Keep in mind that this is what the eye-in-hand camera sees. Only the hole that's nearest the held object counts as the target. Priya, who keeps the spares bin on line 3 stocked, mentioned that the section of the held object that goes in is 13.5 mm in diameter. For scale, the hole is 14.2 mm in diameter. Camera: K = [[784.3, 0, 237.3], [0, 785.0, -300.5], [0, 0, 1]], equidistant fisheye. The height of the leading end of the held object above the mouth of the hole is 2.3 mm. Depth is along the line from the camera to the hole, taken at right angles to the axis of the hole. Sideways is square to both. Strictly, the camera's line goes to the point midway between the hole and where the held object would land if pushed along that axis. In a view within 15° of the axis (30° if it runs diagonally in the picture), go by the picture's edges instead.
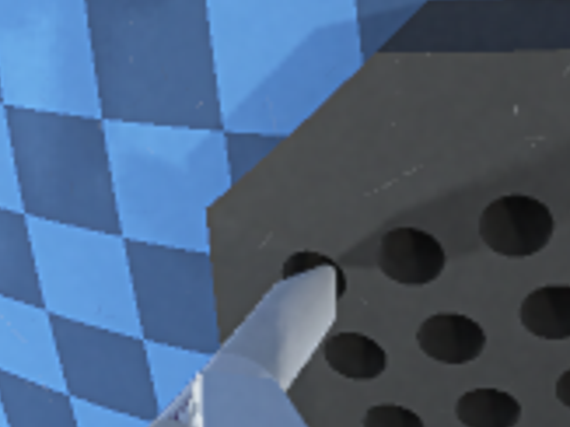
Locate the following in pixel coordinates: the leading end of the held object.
[327, 271]

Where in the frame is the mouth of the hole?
[313, 278]

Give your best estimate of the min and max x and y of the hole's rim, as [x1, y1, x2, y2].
[282, 251, 346, 304]

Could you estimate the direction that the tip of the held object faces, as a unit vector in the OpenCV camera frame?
[0.48, 0.02, 0.88]

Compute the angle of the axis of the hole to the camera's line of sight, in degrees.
40 degrees

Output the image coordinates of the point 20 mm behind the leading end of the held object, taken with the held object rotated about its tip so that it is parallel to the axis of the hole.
[285, 323]

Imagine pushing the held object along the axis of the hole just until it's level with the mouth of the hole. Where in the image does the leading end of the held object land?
[331, 265]

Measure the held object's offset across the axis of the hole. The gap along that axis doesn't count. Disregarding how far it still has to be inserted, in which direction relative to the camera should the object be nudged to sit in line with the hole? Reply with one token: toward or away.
away

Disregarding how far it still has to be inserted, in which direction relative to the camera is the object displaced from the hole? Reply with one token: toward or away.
toward

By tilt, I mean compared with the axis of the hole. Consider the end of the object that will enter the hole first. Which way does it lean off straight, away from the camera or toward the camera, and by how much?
Toward the camera, 5°
